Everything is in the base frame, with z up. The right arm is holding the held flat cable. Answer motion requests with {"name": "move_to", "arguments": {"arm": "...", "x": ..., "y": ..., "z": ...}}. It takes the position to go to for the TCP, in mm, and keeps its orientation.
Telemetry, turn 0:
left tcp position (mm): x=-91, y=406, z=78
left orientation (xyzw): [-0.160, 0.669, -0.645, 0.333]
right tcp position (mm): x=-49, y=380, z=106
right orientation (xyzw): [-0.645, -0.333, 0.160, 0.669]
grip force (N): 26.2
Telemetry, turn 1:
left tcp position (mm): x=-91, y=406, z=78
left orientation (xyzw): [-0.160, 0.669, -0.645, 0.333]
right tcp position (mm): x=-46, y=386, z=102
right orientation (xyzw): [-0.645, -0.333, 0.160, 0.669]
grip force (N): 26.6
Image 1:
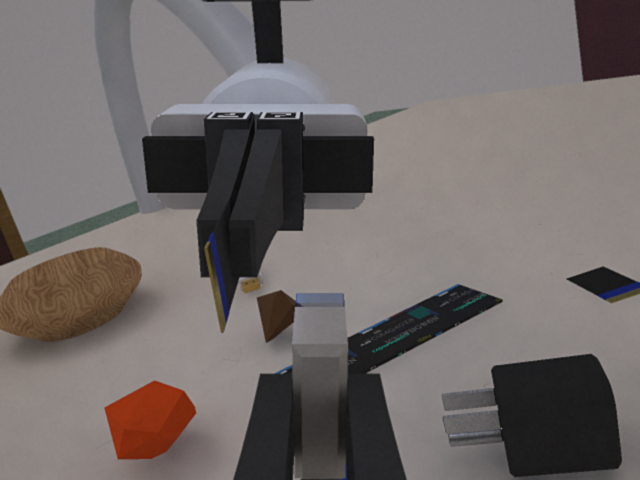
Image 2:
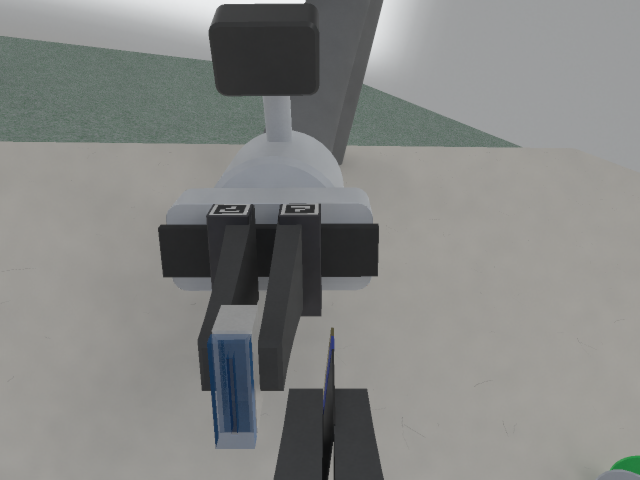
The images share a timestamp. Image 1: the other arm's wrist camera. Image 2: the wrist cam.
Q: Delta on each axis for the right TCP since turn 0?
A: x=3, y=6, z=-4

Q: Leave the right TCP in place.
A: {"name": "move_to", "arguments": {"arm": "right", "x": -46, "y": 386, "z": 102}}
